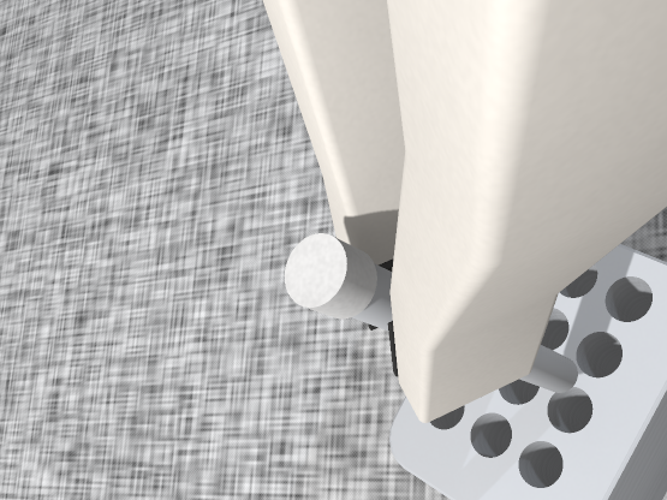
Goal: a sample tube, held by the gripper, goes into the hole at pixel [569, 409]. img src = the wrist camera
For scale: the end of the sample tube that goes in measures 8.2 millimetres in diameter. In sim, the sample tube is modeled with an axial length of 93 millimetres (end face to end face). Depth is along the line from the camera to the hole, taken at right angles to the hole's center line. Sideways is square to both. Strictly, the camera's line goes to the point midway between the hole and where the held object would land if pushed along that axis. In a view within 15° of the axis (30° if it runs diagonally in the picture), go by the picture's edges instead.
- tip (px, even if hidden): [561, 375]
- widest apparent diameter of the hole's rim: 47 px
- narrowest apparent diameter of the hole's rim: 45 px
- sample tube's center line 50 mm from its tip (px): [463, 333]
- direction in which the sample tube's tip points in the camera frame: [0.50, 0.18, 0.85]
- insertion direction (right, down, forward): [0.49, 0.22, 0.85]
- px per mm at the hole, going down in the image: 4.4
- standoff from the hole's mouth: 7 mm
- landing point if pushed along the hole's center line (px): [571, 380]
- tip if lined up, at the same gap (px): [559, 405]
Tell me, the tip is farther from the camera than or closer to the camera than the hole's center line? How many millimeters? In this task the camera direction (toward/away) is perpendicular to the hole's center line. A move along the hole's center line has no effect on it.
farther, 3 mm
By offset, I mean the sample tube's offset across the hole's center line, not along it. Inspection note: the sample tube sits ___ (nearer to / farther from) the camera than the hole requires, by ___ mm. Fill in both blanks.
Farther from, 3 mm
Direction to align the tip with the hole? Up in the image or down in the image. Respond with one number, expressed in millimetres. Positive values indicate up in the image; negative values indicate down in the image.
-6
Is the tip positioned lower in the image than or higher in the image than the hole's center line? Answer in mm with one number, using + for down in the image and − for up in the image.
-6
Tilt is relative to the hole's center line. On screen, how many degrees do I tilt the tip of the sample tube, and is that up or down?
2°, down
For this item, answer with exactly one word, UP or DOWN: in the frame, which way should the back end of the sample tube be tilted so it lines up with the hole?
UP
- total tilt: 2°
